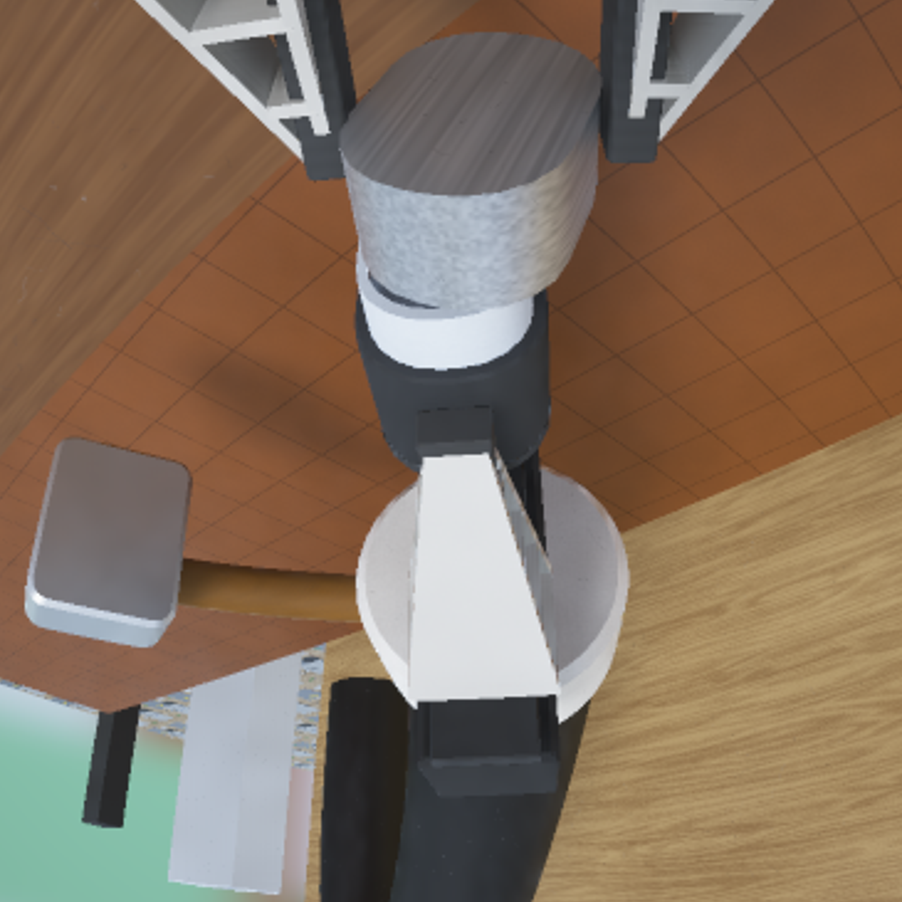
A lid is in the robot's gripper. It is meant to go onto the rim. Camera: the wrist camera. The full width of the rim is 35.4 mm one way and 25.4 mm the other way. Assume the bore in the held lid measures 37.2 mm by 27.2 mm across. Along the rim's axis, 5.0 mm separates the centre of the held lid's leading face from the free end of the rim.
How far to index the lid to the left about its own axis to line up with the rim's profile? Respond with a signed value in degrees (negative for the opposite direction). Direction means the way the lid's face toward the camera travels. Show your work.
Across its leading end, its midline runs from [389, 194] to [581, 233]
Matched to the rim, that would run from [379, 218] to [584, 207]
So it's rolled about 22° to the left
Final answer: -22
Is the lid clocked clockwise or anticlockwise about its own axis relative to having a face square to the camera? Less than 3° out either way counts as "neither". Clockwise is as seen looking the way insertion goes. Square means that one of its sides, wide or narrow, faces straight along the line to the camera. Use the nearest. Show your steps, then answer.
Across its leading end, its midline runs from [389, 194] to [581, 233]
Square to the camera, that would run from [379, 218] to [584, 207]
So it's rolled about 22° clockwise
Final answer: clockwise
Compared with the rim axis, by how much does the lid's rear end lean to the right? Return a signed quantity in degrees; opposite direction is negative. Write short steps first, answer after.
Leading end at [482, 211]
10 mm back along its center line: [478, 155]
If it were straight, that would be at [476, 155]
The difference has a component of 2.1 px to the right
At about 7.46 px/mm, that's 2.1 / 7.46 = 0.3 mm
Its rear end leans asin(0.3 / 10) = 2° that way, so its leading end points to the left
Final answer: +2
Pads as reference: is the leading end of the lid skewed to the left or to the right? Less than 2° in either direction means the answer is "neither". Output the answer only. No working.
neither
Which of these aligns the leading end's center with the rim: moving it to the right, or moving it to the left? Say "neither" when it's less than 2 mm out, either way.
left
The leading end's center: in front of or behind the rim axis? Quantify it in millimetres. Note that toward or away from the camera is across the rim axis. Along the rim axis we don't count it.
in front, 2.3 mm
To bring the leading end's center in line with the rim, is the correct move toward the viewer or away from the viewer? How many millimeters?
away, 2.3 mm
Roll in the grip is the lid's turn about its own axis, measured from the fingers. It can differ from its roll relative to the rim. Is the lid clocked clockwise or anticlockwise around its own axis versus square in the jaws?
clockwise
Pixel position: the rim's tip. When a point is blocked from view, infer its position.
[442, 232]
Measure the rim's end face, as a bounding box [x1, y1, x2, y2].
[356, 162, 530, 319]
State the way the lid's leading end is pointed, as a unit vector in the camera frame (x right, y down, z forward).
[0.06, 0.57, 0.82]
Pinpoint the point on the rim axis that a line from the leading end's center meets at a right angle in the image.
[439, 207]
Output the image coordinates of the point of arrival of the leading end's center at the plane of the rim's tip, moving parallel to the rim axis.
[484, 237]
